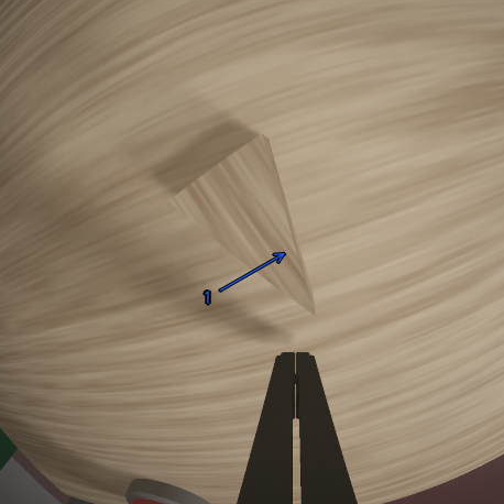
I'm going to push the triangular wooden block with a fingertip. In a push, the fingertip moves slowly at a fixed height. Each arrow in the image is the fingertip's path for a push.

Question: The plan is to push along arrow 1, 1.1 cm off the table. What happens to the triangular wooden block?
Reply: It slides, and turns counterclockwise by about 25° (seen from above).
